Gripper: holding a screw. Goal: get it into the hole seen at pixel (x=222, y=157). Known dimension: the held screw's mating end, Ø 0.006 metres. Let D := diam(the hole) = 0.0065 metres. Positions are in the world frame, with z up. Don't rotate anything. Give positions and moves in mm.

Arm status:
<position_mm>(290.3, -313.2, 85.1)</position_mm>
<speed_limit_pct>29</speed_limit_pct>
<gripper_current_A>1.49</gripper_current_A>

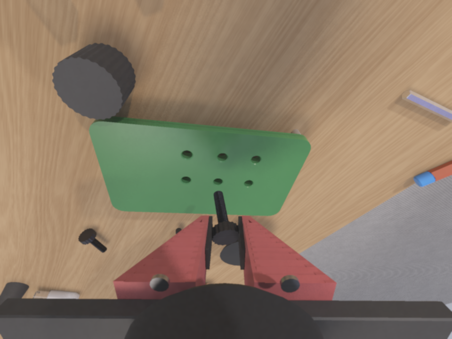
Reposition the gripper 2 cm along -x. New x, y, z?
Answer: (270.3, -313.2, 85.1)
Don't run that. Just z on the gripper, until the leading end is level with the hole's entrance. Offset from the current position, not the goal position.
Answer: (0.0, 0.0, -18.9)
